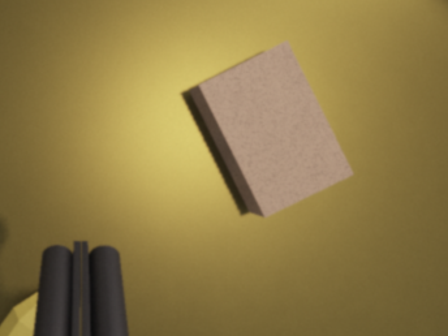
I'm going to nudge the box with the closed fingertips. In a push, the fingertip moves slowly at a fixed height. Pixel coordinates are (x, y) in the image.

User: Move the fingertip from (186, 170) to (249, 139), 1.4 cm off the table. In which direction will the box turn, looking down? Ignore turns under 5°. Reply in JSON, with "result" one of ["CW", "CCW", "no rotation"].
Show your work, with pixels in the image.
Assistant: In the image, it goes mostly right.
The center of mass is at (267, 130).
The push's line passes through the center of mass.
Pushing right, through the center of mass, slides it with almost no turn.
Answer: {"result": "no rotation"}
